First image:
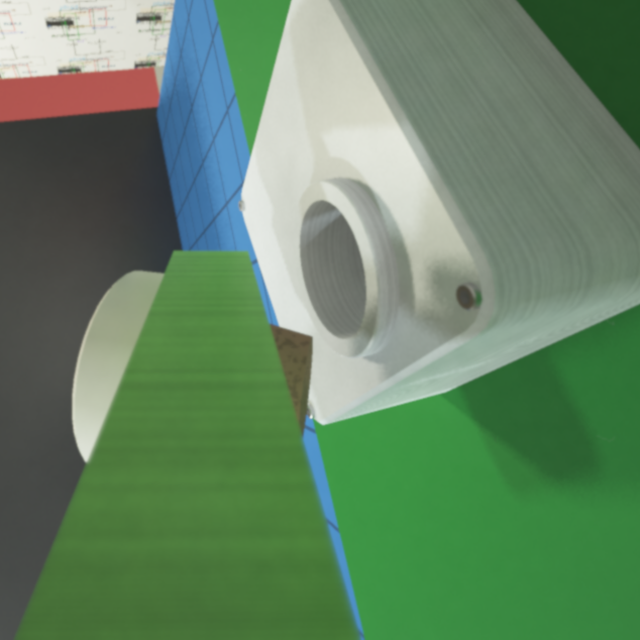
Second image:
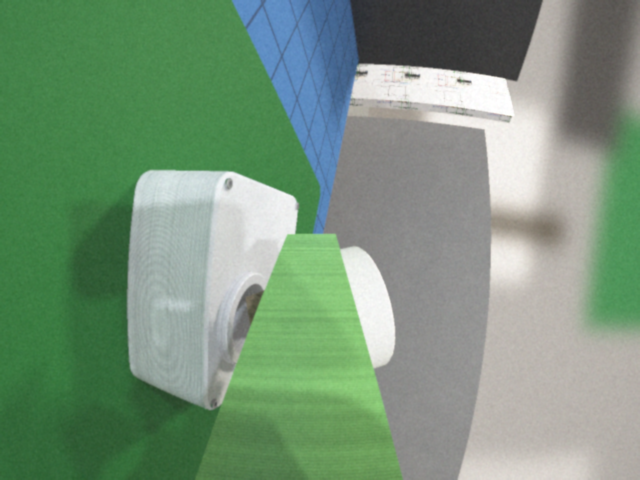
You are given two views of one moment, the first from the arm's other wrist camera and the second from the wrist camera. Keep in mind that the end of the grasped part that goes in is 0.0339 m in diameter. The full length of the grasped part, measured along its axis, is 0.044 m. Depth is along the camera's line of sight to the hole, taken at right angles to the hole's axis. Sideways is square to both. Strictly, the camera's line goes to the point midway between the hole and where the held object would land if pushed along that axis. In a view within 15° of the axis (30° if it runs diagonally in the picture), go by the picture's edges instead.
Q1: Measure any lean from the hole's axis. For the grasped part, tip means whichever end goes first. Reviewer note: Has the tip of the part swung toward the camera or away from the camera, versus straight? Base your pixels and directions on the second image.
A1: The tip has swung 20° toward the camera.
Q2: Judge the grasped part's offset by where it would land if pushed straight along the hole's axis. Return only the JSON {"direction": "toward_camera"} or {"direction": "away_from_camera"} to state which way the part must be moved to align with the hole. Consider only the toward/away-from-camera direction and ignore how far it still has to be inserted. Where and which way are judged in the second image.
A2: {"direction": "away_from_camera"}
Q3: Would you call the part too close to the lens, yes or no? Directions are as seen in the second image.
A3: Yes
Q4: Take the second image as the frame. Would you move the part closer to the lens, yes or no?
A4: No
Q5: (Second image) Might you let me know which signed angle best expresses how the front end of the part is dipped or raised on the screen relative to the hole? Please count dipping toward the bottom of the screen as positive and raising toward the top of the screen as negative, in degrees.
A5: +25°
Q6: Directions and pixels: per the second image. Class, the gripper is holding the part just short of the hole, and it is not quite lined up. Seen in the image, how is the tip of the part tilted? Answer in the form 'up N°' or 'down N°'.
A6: down 25°
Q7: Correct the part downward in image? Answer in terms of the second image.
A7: No
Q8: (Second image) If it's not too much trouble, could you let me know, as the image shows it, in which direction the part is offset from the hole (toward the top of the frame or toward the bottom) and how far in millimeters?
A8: Toward the bottom of the frame, 5 mm
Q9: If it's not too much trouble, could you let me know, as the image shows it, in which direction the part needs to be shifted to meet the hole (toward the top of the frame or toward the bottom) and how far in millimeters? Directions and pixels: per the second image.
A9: Toward the top of the frame, 5 mm
